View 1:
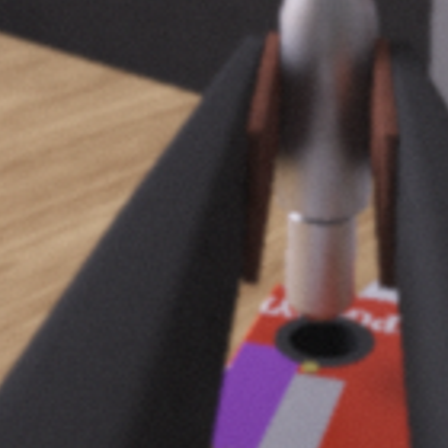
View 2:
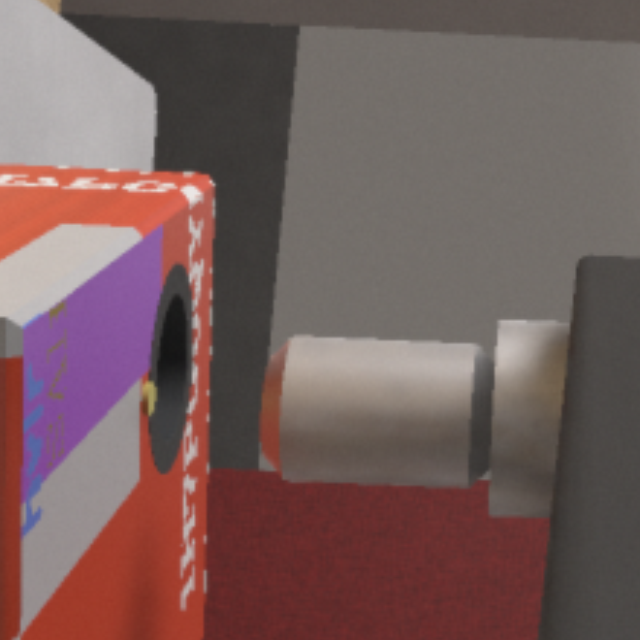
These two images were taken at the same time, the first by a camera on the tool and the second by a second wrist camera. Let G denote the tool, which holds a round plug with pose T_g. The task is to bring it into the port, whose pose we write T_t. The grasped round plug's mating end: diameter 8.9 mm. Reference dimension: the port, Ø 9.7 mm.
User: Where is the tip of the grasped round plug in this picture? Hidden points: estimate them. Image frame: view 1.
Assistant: [319, 308]
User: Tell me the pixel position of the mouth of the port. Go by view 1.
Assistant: [324, 339]
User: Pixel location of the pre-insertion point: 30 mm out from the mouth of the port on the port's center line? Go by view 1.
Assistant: [331, 117]
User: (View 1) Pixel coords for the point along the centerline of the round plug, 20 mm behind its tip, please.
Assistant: [324, 153]
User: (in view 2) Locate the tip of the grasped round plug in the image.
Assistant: [268, 406]
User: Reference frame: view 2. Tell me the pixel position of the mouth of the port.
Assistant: [171, 368]
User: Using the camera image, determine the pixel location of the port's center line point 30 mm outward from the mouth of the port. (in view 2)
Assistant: [632, 389]
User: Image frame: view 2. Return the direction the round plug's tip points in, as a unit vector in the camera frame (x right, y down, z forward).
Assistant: [-1.00, -0.05, -0.03]
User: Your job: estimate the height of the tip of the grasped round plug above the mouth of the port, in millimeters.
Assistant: 7.3
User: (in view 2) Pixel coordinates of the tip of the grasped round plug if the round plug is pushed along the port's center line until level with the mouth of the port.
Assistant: [151, 401]
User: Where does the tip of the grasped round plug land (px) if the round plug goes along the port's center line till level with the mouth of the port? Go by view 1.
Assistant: [318, 363]
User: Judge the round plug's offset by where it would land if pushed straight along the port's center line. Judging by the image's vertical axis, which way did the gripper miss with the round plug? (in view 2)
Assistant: Down
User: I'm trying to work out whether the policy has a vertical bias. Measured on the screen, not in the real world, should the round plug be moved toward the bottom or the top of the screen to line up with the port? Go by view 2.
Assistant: Top
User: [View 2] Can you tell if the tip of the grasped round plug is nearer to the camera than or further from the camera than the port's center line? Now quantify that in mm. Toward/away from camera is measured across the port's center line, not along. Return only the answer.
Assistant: 5.6 mm nearer
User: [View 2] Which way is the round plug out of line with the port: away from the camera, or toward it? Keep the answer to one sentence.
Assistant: It is out of line toward the camera.
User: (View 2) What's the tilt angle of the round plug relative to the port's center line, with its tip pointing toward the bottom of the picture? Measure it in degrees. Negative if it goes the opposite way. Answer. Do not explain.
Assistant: 0
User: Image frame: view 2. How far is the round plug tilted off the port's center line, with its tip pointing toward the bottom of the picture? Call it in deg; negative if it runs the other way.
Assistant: 0
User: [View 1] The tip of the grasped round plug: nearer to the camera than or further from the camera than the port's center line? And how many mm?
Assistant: 5.9 mm nearer
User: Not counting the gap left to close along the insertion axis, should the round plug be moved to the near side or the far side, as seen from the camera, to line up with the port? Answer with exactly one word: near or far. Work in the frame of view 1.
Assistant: far
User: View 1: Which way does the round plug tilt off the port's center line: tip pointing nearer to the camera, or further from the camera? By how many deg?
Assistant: 0 deg
